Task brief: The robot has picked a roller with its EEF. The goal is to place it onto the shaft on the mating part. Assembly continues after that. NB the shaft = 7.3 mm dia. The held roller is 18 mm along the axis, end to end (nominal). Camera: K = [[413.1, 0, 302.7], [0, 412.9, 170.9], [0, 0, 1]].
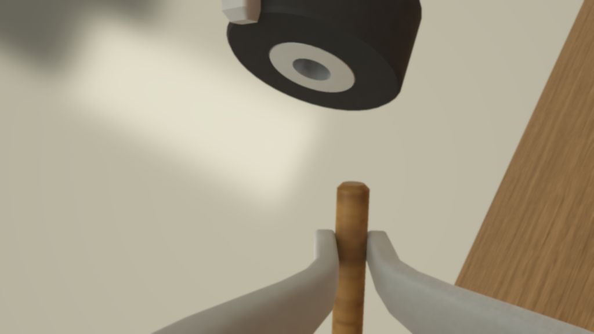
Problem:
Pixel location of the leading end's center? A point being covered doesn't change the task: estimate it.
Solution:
[311, 69]
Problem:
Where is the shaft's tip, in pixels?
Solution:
[353, 183]
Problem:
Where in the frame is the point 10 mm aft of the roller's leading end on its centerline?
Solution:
[324, 32]
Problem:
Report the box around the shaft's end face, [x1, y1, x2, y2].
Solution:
[342, 181, 364, 185]
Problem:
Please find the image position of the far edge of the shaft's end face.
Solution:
[352, 181]
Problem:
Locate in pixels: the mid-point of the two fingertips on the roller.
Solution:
[313, 36]
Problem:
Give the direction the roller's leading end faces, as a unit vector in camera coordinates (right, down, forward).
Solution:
[-0.31, 0.93, -0.22]
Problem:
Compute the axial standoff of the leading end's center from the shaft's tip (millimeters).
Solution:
24.9
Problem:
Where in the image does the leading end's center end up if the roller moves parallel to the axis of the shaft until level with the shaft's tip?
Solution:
[309, 175]
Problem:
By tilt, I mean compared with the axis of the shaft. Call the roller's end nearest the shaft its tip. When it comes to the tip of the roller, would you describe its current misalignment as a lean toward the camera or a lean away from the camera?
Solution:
Toward
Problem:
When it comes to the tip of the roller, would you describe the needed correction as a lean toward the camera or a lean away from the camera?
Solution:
Away
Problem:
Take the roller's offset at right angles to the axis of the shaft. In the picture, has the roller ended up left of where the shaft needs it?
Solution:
Yes
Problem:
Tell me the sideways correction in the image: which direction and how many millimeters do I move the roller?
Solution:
Right, 10.3 mm
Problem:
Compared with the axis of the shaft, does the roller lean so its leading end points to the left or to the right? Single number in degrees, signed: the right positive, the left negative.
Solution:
-15
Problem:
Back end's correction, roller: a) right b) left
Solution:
b
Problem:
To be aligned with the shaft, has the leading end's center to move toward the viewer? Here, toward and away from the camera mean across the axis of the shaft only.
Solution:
Yes
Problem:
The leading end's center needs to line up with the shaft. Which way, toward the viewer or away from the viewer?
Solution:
Toward
